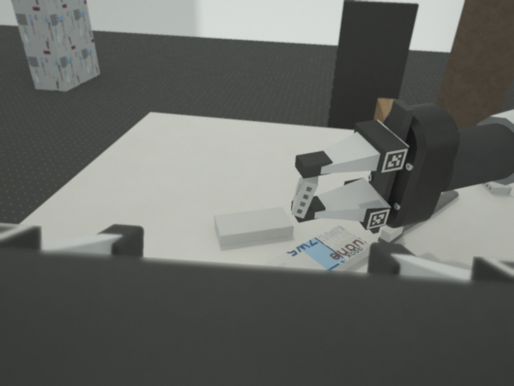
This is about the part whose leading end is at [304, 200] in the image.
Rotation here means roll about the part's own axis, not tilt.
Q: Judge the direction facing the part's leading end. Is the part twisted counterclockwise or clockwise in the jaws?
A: clockwise
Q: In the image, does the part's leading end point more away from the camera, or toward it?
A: toward
